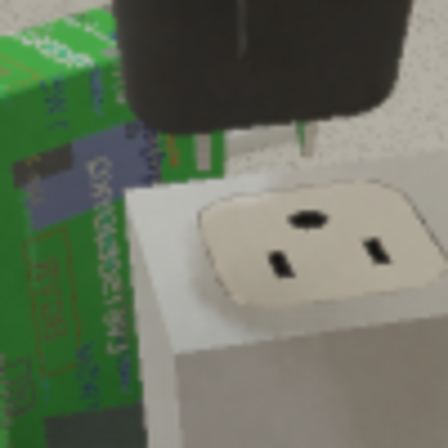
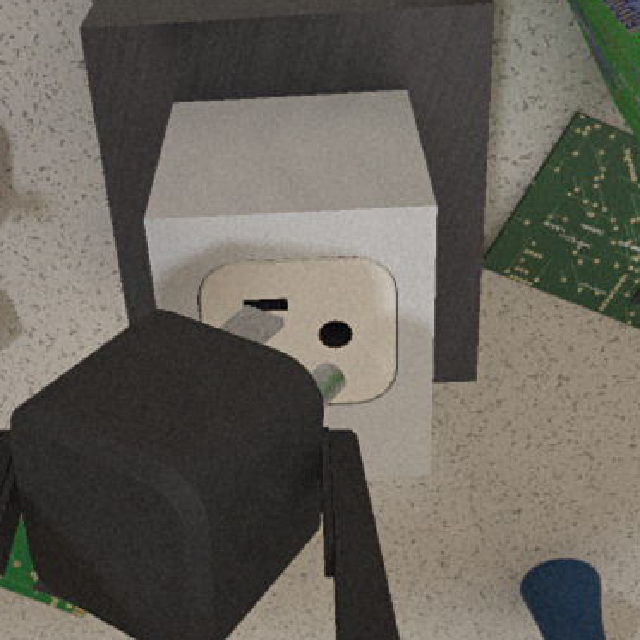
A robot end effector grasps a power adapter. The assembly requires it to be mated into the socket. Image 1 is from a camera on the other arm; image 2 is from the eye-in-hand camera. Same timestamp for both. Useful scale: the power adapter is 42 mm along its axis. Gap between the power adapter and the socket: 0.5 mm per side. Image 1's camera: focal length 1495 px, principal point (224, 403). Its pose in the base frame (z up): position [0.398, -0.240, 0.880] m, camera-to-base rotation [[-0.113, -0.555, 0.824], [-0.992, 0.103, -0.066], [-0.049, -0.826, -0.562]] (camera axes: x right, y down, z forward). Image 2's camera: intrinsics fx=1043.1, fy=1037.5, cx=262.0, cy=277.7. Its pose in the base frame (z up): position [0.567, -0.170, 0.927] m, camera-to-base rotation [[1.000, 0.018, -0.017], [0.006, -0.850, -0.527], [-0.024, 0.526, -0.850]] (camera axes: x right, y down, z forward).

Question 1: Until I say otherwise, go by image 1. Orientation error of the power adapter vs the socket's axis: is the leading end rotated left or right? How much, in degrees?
left, 4°

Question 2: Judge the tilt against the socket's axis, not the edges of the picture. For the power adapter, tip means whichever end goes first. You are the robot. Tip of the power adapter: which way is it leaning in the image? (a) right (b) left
b
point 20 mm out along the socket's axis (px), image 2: (300, 413)
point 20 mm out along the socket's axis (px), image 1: (316, 96)

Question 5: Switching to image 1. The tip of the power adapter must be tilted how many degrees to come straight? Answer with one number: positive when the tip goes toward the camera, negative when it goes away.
+32°

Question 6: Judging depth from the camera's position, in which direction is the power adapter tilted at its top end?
Toward the camera's position
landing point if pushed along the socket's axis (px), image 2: (296, 289)

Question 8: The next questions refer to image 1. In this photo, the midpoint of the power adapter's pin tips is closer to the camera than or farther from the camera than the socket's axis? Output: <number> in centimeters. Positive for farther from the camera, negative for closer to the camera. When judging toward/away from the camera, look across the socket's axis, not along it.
-0.19
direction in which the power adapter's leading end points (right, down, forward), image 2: [0.55, -0.44, 0.71]

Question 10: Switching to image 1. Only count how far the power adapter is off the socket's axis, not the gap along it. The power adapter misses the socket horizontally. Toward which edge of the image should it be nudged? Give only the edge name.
right

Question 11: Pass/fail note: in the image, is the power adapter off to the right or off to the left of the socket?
Off to the left
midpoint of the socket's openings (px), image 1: (318, 239)
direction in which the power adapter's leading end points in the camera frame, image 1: [-0.02, 0.41, 0.91]
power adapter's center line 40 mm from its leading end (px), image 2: (114, 532)
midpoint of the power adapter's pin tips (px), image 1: (245, 109)
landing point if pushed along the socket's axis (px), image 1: (251, 248)
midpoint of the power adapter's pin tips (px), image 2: (296, 362)
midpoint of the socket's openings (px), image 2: (299, 336)
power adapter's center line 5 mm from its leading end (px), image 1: (246, 85)

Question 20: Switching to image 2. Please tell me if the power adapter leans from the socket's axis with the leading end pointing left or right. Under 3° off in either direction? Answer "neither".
right

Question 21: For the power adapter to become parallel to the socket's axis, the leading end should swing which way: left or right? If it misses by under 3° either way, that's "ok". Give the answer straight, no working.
left
